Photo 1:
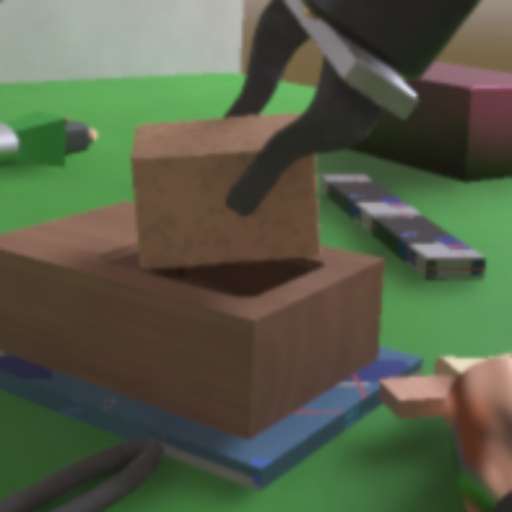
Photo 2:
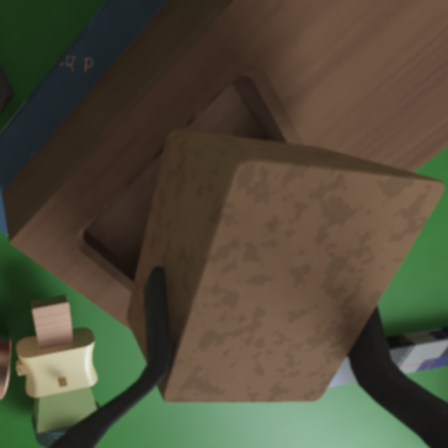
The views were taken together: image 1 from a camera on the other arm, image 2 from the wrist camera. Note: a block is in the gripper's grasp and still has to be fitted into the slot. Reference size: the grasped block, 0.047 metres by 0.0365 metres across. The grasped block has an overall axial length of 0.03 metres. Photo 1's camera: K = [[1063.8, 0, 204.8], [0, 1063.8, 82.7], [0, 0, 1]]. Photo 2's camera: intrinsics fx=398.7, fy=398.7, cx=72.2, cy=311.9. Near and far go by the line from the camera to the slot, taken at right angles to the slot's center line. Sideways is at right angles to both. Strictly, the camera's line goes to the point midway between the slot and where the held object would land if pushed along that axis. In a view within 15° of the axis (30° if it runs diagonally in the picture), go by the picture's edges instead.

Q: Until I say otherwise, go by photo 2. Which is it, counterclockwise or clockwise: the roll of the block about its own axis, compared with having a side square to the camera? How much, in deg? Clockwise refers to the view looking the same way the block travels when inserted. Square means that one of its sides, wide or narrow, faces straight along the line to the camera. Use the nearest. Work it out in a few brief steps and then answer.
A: Across its leading end, its midline runs from (189, 325) to (249, 138)
Square to the camera, that would run from (148, 312) to (294, 161)
So it's rolled about 32° counterclockwise
Final answer: Counterclockwise, 32°
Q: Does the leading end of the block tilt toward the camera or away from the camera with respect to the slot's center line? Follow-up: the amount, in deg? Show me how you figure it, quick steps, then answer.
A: If it were straight, the block would be seen about 42° from end-on
It's seen about 35° from end-on
Its rear end leans 42 - 35 = 7° toward the camera, so its leading end points away from the camera
Final answer: Away, 7°
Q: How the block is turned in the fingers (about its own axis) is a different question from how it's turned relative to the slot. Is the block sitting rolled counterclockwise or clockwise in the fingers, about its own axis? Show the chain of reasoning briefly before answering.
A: Across its leading end, its midline runs from (189, 325) to (249, 138)
Square in the fingers, that would run from (196, 324) to (241, 137)
So it's rolled about 5° clockwise
Final answer: Clockwise
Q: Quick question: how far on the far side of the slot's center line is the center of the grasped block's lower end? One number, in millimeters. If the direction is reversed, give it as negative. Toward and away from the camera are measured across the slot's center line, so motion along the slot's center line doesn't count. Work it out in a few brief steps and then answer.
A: Photo 2: leading end at (215, 243), slot at (201, 215)
Photo 1: leading end at (228, 238), slot at (210, 260)
Let g be the gap along the axis, d the offset away from photo 2's camera, and s the offset to the right in photo 2
s ≈ -2.3 mm
In photo 2 it looks 7.2 mm out along the axis: 0.62 g + 0.79 d + 0.01 s = 7.2
In photo 1 it looks 6.2 mm out along the axis: 0.96 g + 0.24 d + 0.15 s = 6.2
Solving: g = 5.6 mm, d = 4.7 mm
Final answer: 4.7
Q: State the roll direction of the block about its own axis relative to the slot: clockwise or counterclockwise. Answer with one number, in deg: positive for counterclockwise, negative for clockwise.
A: 37
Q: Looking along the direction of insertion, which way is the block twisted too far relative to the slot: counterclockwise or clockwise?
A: counterclockwise
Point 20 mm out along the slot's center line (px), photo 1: (213, 188)
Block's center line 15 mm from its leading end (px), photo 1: (224, 186)
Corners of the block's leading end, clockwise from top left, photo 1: (145, 222), (305, 210), (321, 256), (139, 270)
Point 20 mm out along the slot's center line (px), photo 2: (245, 257)
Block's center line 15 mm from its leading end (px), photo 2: (246, 270)
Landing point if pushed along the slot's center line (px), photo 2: (205, 232)
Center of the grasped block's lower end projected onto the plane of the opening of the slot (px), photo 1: (227, 258)
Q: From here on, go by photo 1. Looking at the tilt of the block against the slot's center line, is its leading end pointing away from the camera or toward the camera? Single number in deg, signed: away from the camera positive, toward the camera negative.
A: 5
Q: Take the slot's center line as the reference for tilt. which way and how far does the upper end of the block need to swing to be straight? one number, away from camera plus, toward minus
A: +5°
